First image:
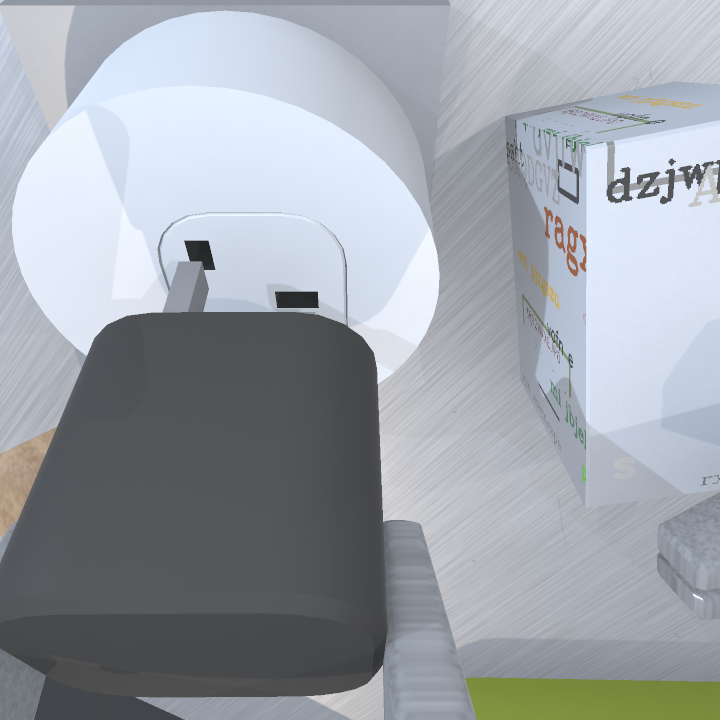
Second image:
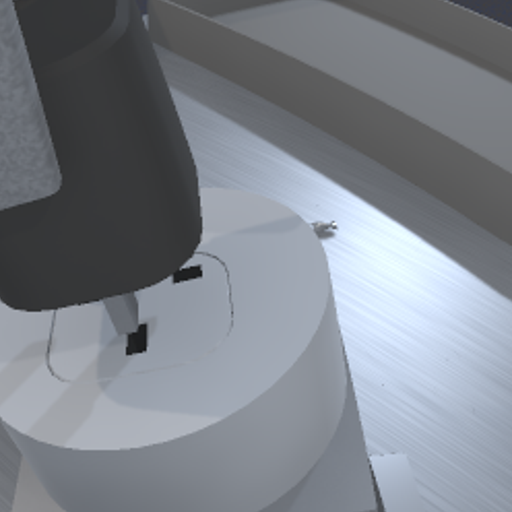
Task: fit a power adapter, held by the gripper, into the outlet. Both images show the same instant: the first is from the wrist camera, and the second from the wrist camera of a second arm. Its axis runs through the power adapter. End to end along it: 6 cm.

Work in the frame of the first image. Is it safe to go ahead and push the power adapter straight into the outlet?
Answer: Yes. It's lined up and straight, so guide it straight in.
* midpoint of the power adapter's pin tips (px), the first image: [256, 318]
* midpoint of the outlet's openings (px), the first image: [259, 300]
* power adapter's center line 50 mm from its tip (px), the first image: [214, 577]
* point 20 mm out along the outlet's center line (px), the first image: [246, 377]
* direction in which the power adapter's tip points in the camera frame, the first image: [-0.01, -0.75, 0.66]
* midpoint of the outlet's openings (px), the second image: [138, 314]
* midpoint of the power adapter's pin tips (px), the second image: [130, 296]
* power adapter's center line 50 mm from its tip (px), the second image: [36, 85]
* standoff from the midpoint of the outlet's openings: 5.2 mm
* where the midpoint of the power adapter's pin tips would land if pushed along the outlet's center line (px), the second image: [137, 314]
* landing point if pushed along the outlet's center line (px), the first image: [259, 300]
